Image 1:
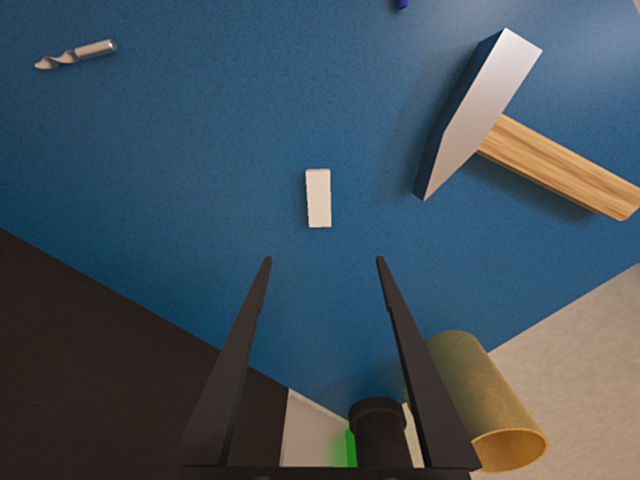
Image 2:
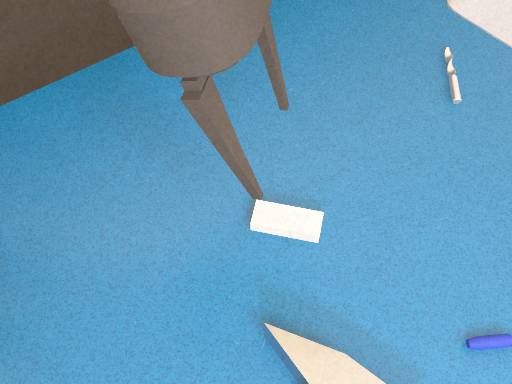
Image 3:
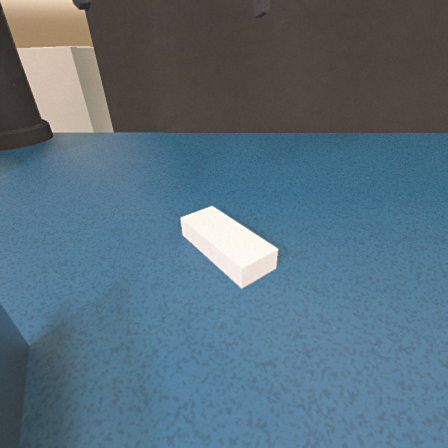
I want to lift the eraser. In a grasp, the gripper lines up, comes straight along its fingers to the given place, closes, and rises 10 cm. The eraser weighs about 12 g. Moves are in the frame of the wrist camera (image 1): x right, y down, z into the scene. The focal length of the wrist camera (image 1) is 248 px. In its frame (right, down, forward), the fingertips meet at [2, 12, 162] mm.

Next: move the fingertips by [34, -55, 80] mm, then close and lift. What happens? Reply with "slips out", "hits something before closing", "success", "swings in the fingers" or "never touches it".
hits something before closing

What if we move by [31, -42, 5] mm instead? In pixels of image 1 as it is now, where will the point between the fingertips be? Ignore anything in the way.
[369, 195]

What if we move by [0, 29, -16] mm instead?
[324, 311]
